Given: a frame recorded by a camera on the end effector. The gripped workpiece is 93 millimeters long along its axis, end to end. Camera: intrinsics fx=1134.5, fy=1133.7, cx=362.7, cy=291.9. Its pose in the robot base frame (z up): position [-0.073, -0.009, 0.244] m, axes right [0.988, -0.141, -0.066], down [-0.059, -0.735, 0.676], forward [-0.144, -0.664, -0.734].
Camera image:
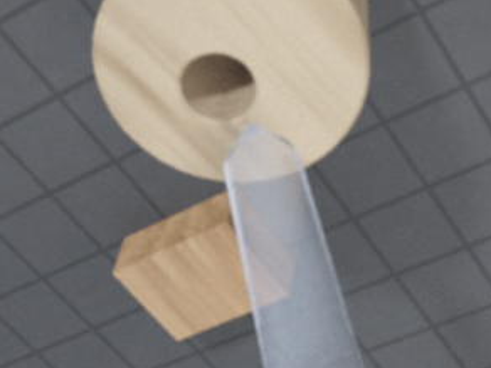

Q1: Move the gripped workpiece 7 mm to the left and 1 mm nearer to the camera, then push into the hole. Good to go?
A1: Not yet. Swing the gripped workpiece's tail end 11° to the left, pivoting on its tip. Then make that move, and slide it straight in.
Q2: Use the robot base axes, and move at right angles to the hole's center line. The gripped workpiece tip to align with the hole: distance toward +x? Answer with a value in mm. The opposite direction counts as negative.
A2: -7
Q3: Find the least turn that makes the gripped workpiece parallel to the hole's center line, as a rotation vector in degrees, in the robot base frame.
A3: [-2, -11, 1]
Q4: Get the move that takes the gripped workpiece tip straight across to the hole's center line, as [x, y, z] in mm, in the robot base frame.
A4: [-6.7, 3.1, 0.4]
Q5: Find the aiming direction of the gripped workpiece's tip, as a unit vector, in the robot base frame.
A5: [-0.27, -0.01, -0.96]
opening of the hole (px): [218, 89]
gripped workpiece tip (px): [253, 131]
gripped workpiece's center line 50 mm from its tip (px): [300, 313]
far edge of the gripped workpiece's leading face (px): [252, 138]
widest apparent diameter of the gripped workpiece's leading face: 18 px
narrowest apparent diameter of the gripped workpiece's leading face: 16 px
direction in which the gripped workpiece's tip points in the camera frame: [-0.20, -0.63, 0.75]
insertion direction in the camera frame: [-0.01, -0.63, 0.77]
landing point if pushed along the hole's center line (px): [257, 99]
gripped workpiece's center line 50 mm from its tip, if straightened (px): [229, 315]
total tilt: 11°
